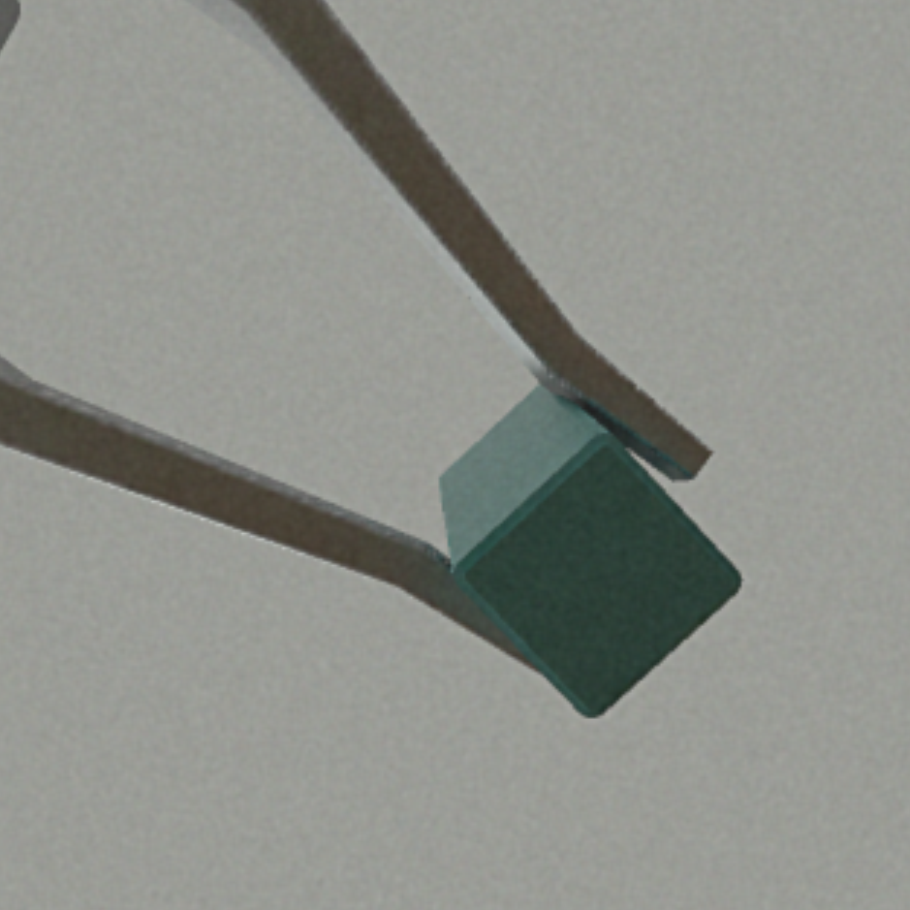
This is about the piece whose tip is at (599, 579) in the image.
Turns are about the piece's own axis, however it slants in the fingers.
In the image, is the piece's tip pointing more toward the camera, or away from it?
Toward
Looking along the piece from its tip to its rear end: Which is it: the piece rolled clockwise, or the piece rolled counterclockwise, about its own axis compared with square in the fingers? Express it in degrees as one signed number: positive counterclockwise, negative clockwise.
-10
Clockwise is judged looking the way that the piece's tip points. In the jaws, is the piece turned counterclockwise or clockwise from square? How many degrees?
Counterclockwise, 10 degrees
